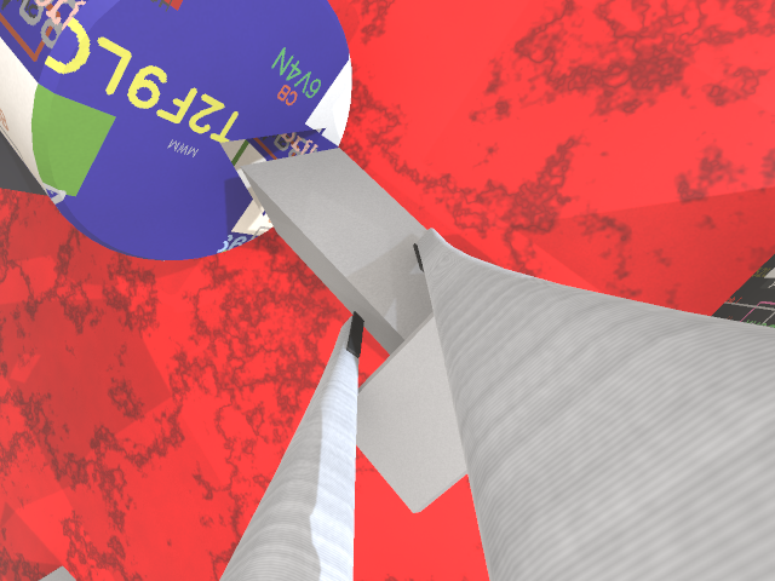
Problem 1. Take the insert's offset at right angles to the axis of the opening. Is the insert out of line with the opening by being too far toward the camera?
No
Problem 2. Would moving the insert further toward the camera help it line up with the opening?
Yes
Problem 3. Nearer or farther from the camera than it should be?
farther
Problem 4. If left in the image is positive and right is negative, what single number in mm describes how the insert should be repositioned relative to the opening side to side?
-0.9 mm
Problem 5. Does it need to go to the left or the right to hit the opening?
right
